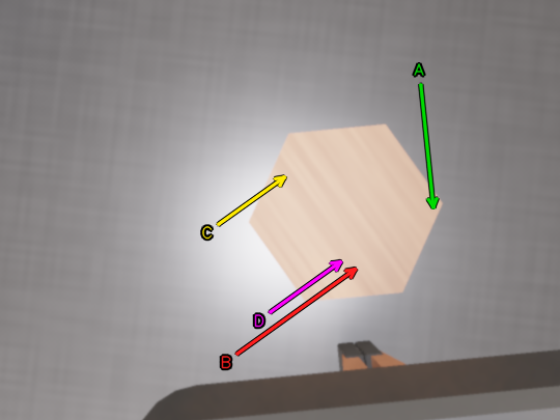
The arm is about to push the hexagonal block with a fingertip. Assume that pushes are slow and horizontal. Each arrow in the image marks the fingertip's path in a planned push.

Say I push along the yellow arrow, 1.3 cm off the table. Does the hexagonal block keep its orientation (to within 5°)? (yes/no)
no

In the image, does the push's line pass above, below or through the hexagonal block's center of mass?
Above it

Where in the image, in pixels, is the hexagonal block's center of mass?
(343, 213)

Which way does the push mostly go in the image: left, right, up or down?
right
